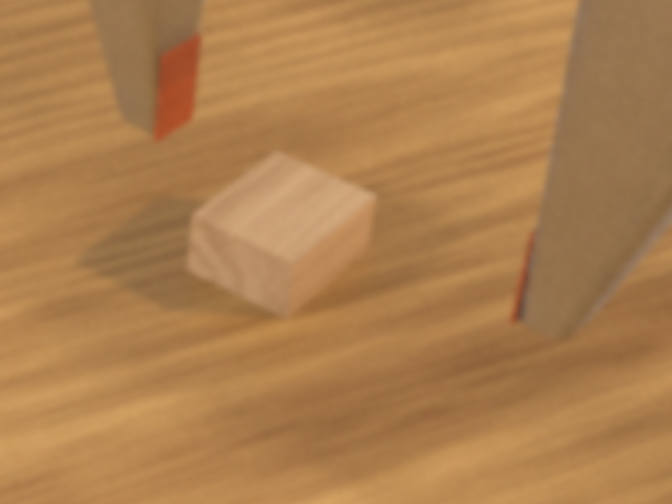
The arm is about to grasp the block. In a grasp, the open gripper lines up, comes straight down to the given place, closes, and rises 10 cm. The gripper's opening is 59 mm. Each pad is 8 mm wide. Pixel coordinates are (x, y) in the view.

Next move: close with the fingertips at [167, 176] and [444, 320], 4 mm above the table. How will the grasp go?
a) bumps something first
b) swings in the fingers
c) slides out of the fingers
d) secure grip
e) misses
d
